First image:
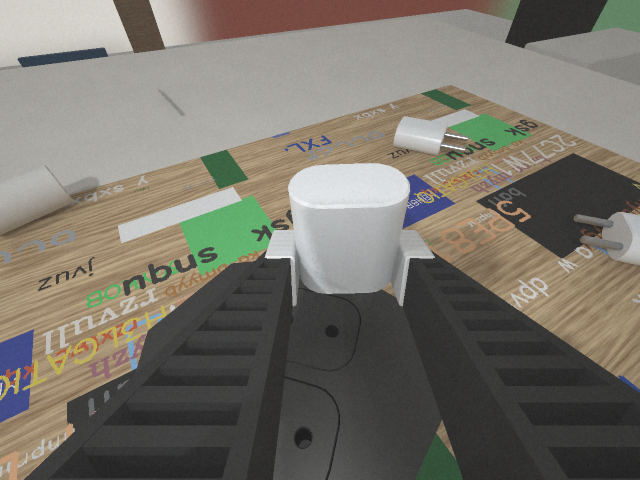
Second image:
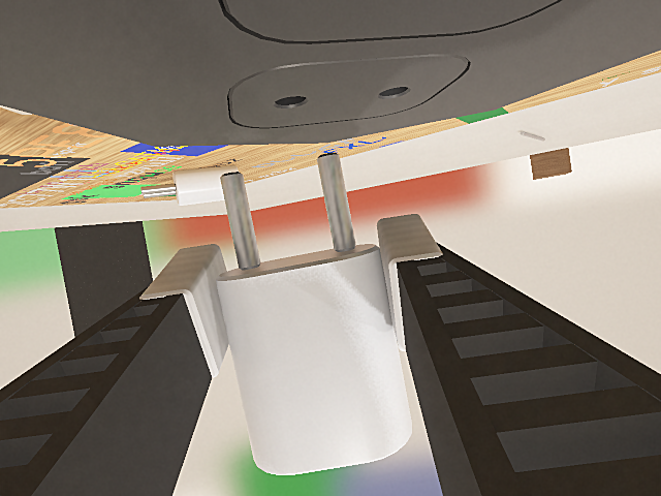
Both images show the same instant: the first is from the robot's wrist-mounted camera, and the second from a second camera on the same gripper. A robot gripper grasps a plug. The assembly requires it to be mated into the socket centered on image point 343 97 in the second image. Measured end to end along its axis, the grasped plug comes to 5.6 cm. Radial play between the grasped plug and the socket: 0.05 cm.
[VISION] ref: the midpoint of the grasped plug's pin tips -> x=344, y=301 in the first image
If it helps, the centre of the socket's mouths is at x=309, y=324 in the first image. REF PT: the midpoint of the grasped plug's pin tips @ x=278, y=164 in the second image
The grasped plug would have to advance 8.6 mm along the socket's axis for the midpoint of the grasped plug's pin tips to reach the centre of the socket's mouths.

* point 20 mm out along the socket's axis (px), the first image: x=306, y=297
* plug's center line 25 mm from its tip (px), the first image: x=345, y=259
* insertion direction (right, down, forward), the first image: [0.01, 0.68, 0.73]
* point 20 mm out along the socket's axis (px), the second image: x=362, y=209
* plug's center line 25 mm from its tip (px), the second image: x=304, y=290
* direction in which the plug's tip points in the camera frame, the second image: [-0.19, -0.98, -0.06]
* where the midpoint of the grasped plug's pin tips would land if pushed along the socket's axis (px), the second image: x=271, y=119
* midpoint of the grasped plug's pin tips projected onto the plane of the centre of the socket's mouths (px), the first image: x=343, y=312
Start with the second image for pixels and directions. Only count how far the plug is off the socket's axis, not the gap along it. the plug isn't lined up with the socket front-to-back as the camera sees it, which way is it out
back, away from the camera
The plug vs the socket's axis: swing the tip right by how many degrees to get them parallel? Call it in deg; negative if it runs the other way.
1.5
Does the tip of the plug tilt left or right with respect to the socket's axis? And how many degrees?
left, 1.5 deg
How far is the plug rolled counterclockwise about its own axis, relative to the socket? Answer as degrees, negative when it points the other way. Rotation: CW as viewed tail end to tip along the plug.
15.6
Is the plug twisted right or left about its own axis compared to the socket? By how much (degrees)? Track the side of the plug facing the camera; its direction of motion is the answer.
left, 15.6 deg
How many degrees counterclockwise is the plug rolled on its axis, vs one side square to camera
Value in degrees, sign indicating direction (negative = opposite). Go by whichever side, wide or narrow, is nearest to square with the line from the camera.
8.7
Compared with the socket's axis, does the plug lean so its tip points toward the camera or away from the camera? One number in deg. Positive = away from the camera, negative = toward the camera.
-1.4
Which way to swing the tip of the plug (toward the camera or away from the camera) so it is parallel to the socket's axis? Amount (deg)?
away, 1.4 deg
